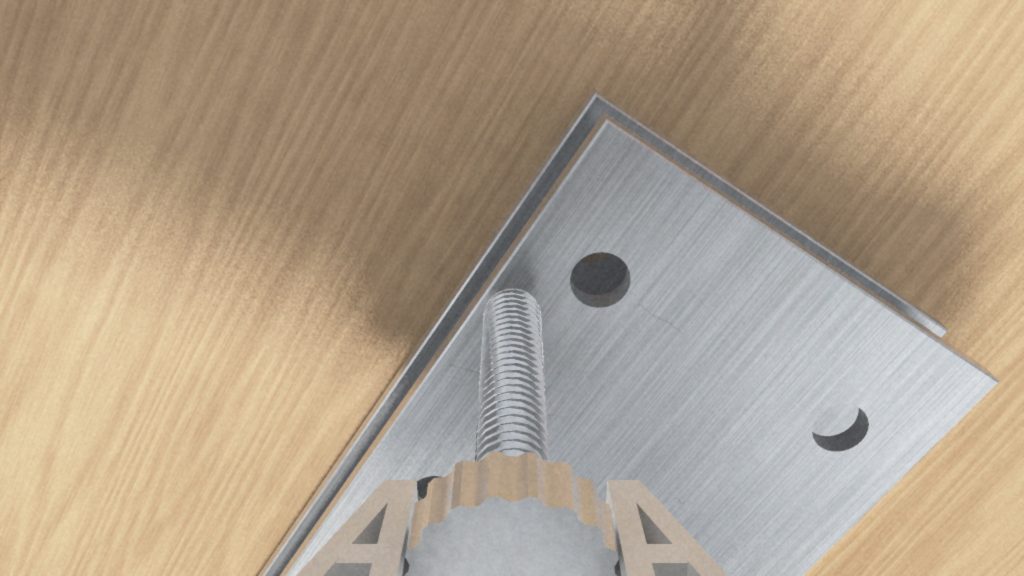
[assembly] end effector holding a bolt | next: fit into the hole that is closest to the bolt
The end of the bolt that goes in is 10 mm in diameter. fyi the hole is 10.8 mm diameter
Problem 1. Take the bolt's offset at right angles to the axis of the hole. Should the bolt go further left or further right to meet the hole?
right
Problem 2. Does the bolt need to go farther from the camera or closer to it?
Closer to the camera, by 1.4 mm.
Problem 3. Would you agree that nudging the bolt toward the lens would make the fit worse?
No
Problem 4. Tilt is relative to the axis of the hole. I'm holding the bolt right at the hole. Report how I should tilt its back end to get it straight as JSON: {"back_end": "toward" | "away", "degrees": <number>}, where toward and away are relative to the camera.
{"back_end": "toward", "degrees": 2}
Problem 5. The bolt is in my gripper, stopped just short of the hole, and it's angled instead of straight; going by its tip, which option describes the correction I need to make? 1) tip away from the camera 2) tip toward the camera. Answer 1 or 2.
1
